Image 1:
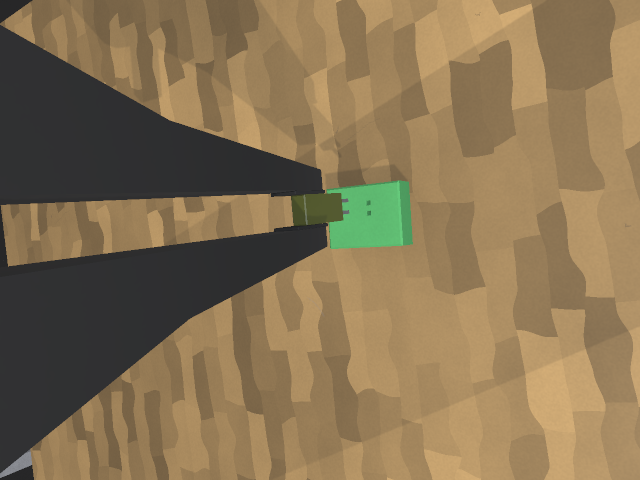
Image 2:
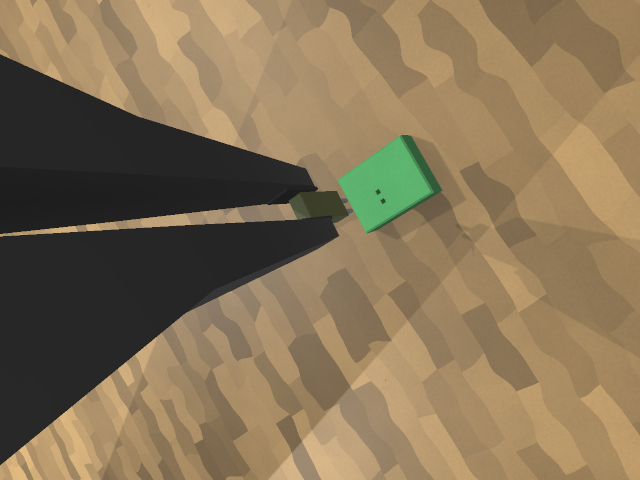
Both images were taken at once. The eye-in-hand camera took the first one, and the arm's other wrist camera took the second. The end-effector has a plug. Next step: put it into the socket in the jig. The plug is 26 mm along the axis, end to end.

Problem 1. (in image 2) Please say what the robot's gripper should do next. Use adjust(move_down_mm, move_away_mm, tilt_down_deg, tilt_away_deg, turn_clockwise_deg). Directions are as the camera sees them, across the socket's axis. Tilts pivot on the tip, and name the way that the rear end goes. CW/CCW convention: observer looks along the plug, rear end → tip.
adjust(-0.9, -2.1, 3, 0, -1)
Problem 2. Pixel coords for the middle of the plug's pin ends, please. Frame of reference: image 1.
x=347, y=206
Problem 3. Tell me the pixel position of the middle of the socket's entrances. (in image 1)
x=368, y=207
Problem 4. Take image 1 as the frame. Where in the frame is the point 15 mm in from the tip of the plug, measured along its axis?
x=321, y=208
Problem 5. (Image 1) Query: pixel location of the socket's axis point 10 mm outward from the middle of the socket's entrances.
x=354, y=207
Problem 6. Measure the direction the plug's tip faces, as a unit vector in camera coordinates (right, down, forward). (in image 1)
[0.53, -0.10, 0.84]
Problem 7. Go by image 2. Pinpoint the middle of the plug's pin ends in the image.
x=348, y=205
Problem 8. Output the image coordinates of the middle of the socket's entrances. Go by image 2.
x=380, y=196
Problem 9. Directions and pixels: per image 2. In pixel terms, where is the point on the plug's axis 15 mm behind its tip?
x=322, y=207
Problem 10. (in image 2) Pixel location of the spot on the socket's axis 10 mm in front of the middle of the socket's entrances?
x=367, y=199
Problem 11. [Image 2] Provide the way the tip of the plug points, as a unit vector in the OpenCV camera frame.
[0.53, -0.10, 0.84]
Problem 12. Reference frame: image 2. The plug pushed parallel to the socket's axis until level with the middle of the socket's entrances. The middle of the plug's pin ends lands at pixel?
x=375, y=200
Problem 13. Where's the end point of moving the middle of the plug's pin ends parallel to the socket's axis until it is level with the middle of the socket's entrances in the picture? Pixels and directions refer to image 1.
x=374, y=206
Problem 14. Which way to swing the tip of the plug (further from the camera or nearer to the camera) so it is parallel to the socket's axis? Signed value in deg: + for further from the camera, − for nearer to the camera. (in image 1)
0.3
